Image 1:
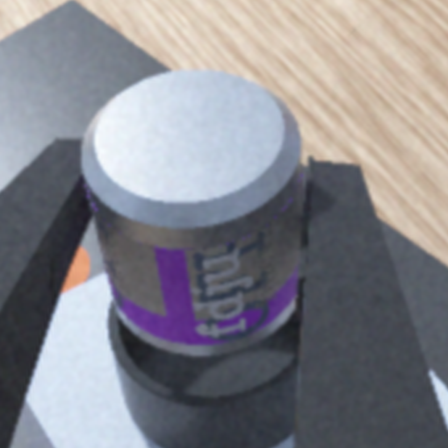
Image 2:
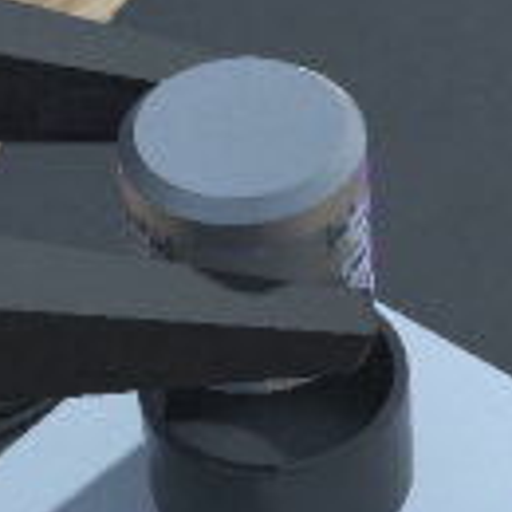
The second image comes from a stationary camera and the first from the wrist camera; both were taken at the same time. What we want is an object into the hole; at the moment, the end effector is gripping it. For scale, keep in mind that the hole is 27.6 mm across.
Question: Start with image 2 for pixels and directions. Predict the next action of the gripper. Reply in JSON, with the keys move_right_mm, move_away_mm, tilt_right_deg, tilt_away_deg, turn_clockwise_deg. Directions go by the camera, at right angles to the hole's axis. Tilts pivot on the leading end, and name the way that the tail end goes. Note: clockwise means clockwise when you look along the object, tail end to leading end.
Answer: {"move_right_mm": 1.4, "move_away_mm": 0.2, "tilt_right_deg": -1, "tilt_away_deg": -1, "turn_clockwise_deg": 0}
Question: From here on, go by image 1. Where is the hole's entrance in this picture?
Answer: (212, 314)
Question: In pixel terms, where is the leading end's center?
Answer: (208, 283)
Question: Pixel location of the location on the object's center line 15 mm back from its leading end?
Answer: (198, 210)
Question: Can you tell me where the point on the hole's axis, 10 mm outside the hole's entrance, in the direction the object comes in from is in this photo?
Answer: (208, 271)
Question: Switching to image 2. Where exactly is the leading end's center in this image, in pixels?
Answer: (255, 320)
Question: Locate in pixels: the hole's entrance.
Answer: (273, 373)
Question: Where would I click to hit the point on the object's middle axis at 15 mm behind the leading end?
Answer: (247, 220)
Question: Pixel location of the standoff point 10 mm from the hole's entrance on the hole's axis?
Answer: (267, 311)
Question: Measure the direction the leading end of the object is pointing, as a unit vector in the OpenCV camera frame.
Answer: [0.01, 0.76, 0.66]
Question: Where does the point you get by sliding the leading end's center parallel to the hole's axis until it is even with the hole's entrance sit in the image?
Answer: (261, 376)
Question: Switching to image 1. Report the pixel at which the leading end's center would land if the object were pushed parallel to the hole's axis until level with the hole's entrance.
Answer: (212, 322)
